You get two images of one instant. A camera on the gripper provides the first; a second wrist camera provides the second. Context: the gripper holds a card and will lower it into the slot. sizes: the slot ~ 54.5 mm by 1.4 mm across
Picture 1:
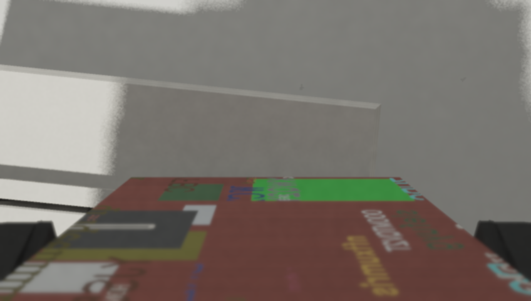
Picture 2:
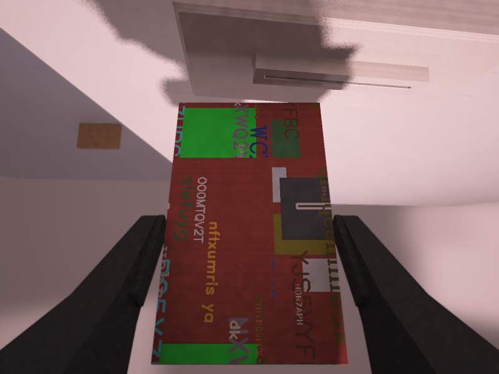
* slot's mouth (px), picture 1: [108, 212]
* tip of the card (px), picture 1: [265, 179]
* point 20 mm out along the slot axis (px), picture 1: [83, 217]
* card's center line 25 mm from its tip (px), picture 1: [265, 205]
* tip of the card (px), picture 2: [249, 103]
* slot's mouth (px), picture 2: [339, 82]
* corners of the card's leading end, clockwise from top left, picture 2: [182, 102], [316, 102], [315, 103], [183, 103]
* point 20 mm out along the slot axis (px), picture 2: [341, 135]
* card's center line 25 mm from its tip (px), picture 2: [249, 162]
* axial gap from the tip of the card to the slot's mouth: 5.0 mm
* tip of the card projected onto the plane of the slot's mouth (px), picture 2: [249, 91]
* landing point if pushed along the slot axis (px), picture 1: [264, 179]
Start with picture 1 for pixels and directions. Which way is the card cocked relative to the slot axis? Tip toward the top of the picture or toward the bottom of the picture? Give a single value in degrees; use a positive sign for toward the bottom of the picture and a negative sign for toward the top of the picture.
-10
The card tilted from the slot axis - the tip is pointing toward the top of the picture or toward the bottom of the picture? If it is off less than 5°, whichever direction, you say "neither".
up
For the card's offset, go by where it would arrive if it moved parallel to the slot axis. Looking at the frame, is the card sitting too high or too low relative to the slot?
Too high
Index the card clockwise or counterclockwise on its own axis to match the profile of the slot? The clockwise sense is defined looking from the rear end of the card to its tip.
clockwise
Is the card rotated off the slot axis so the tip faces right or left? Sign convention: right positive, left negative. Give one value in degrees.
1
